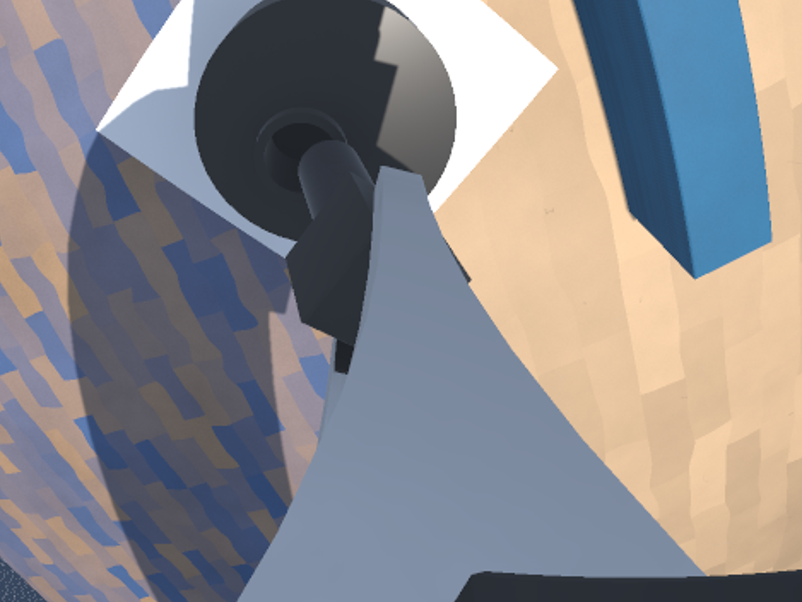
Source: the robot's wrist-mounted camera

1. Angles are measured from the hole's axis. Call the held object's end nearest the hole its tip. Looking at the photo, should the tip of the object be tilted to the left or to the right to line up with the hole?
To the right.
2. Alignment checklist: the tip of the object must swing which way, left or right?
right
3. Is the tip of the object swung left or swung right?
It's swung left.
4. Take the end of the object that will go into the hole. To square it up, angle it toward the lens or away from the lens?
Away from the lens
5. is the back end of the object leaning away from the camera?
yes
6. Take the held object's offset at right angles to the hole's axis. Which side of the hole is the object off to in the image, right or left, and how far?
Right, 7.7 mm
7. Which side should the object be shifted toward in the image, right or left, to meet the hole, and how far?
Left, 7.7 mm
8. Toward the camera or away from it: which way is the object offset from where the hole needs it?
Away
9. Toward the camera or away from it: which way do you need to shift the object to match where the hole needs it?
Toward
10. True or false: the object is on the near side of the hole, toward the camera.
False
